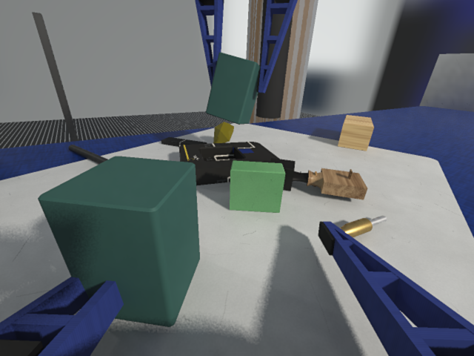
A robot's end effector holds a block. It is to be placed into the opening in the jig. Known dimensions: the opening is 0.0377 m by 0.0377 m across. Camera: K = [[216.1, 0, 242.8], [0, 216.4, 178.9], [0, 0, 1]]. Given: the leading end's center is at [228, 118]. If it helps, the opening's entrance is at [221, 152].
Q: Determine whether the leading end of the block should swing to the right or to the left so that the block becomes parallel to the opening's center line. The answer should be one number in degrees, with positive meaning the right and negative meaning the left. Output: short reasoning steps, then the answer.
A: Leading end at [228, 118]
50 mm back along its center line: [242, 63]
If it were straight, that would be at [229, 60]
The difference has a component of 13.6 px to the right
At about 1.12 px/mm, that's 13.6 / 1.12 = 12.1 mm
Its back end leans asin(12.1 / 50) = 14° that way, so its leading end points to the left
Answer: +14
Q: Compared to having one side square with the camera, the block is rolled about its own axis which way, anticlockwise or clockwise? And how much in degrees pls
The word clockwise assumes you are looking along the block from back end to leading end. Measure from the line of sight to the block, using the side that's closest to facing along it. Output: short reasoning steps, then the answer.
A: Across its leading end, its midline runs from [213, 113] to [243, 124]
Square to the camera, that would run from [211, 113] to [244, 123]
So it's rolled about 19° clockwise
Answer: clockwise, 19°
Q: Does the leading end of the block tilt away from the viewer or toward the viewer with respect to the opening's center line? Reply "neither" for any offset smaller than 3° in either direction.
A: toward
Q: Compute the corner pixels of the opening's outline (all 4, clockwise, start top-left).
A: [198, 147], [234, 145], [245, 158], [205, 161]
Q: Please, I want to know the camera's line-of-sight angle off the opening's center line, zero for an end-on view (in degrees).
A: 71°
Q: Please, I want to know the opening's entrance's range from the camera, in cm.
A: 21.3 cm
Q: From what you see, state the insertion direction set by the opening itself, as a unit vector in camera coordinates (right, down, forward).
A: [-0.05, 0.90, 0.44]
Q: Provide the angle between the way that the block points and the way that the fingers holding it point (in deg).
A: 12°
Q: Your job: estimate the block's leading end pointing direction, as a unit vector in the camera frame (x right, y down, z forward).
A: [-0.28, 0.90, 0.34]
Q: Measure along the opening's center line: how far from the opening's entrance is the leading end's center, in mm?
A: 29.6 mm
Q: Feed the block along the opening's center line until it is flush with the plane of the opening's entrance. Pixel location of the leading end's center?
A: [227, 147]
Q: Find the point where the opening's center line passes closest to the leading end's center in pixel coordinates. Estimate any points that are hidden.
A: [221, 121]
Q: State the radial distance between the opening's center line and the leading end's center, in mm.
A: 17.1 mm
